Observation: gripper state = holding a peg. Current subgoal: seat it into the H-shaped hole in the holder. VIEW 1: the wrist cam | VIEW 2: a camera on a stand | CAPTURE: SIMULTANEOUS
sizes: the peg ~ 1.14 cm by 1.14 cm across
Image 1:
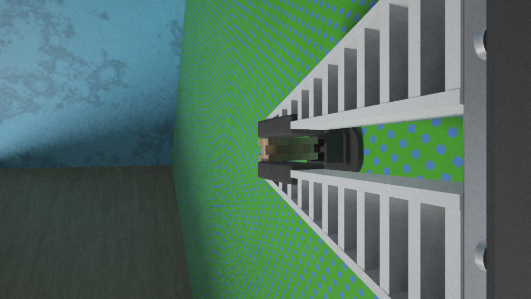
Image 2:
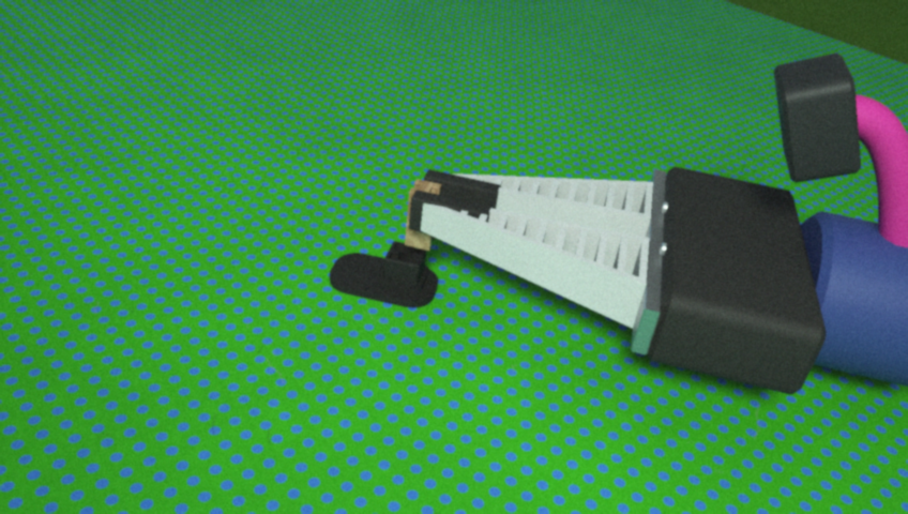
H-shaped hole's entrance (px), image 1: (317, 149)
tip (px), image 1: (311, 148)
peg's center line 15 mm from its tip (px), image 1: (287, 149)
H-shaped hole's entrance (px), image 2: (406, 253)
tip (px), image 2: (420, 241)
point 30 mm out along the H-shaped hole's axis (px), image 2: (411, 196)
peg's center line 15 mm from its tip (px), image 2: (423, 213)
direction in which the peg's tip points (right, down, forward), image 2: [-0.11, 0.80, 0.59]
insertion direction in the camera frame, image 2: [-0.11, 0.82, 0.56]
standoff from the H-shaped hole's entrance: 8 mm
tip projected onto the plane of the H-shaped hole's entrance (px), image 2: (418, 255)
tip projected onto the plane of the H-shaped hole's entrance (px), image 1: (323, 148)
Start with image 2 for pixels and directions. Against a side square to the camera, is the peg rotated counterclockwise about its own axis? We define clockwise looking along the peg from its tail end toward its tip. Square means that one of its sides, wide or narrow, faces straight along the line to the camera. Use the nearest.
no
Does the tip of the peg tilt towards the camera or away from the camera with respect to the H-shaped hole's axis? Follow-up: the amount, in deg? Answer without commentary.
2 degrees away
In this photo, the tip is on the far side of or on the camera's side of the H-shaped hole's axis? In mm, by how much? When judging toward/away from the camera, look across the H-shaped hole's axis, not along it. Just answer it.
1 mm to the camera's side
